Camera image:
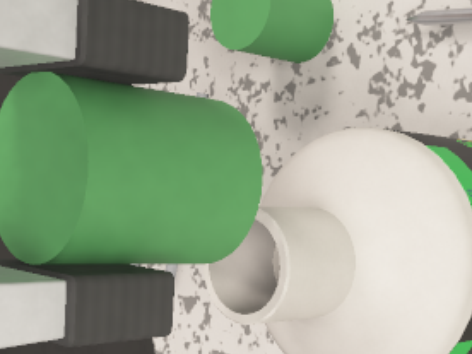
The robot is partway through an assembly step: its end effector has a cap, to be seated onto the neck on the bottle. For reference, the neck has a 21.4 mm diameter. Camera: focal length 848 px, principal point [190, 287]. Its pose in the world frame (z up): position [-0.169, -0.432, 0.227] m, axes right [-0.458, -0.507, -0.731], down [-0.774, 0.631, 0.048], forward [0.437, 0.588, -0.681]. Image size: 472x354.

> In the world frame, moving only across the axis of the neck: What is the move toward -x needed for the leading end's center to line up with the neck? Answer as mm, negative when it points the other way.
5.7
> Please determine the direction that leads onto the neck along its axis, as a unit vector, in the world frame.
[0.00, 0.00, -1.00]
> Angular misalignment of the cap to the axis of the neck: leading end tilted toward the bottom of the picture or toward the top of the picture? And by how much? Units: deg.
Down, 1°
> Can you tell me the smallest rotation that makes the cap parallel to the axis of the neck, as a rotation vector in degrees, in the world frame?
[1, -2, 0]
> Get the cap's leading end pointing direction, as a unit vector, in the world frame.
[-0.04, -0.01, -1.00]
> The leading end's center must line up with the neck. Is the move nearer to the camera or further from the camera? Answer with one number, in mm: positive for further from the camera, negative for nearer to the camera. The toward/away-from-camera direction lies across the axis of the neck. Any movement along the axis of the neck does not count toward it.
6.8
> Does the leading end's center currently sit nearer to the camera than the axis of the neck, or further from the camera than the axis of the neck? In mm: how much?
Nearer, 6.8 mm
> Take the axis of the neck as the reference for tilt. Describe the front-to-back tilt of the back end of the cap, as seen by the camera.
Leaning away from the camera
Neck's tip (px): [242, 265]
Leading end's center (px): [205, 182]
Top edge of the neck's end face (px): [243, 208]
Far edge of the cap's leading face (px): [154, 185]
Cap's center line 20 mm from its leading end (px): [102, 174]
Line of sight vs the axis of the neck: 43°
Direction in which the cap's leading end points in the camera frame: [0.75, -0.02, 0.66]
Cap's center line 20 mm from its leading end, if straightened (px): [104, 177]
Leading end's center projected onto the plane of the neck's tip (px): [272, 186]
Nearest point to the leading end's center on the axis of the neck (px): [176, 268]
